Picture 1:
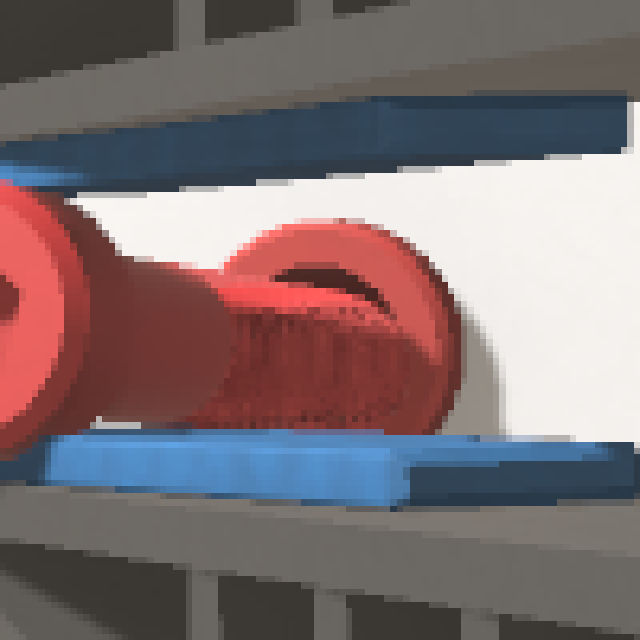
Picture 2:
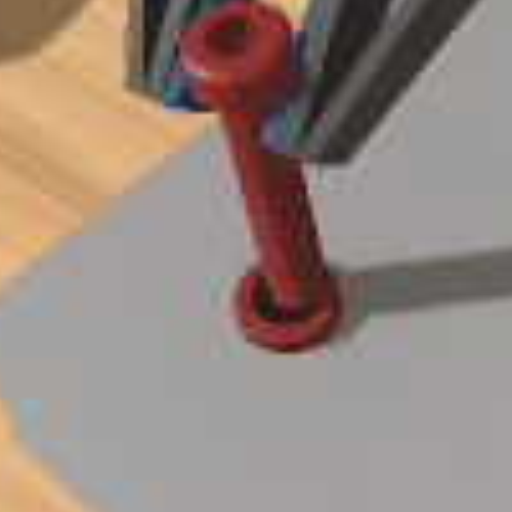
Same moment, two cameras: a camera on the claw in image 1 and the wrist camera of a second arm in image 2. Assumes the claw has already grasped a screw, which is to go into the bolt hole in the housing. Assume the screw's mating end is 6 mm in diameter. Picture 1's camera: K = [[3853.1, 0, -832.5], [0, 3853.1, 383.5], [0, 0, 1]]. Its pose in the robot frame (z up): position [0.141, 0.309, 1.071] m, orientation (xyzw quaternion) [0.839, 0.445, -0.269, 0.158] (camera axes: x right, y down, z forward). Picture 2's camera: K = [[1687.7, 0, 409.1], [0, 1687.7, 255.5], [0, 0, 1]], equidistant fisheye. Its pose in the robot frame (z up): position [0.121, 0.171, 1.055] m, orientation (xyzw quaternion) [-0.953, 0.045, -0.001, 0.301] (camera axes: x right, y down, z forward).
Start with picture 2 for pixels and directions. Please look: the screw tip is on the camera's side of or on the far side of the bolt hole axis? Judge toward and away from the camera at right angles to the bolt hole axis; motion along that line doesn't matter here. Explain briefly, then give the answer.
Picture 2: tip at (298, 283), bolt hole at (286, 295)
Picture 1: tip at (340, 368), bolt hole at (315, 351)
Let g be the gap along the axis, d the offset away from picture 2's camera, and s the offset to the right in picture 2
s ≈ 1.3 mm
In picture 2 it looks 1.0 mm out along the axis: 0.56 g + 0.83 d - 0.01 s = 1.0
In picture 1 it looks -0.9 mm out along the axis: 0.34 g - 0.77 d - 0.54 s = -0.9
Solving: g = 0.9 mm, d = 0.6 mm
Answer: far side
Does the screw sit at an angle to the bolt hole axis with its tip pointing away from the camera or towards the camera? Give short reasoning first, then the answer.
Tip at (298, 283)
30 mm back along its center line: (244, 74)
If it were straight, that would be at (270, 77)
The difference has a component of 7.6 px away from the camera
At about 9.11 px/mm, that's 7.6 / 9.11 = 0.8 mm
Its tail end leans asin(0.8 / 30) = 2° that way, so its tip points towards the camera
Answer: towards
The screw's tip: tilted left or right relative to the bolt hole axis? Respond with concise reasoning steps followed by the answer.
Tip at (298, 283)
30 mm back along its center line: (244, 74)
If it were straight, that would be at (270, 77)
The difference has a component of 24.9 px left
At about 12.2 px/mm, that's 24.9 / 12.2 = 2.0 mm
Its tail end leans asin(2.0 / 30) = 4° that way, so its tip points right
Answer: right
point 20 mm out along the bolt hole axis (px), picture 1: (117, 362)
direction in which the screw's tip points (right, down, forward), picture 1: [0.61, 0.04, 0.79]
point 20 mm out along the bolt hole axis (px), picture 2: (267, 167)
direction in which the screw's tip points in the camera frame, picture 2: [0.10, 0.58, 0.81]
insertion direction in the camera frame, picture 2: [0.02, 0.57, 0.82]
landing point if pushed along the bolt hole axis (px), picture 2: (299, 288)
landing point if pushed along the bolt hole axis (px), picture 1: (347, 367)
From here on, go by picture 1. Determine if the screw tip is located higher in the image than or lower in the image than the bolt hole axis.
lower
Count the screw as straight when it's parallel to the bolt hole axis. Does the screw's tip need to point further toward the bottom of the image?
No
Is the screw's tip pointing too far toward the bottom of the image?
Yes
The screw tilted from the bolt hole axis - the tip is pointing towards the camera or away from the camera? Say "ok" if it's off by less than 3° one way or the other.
ok
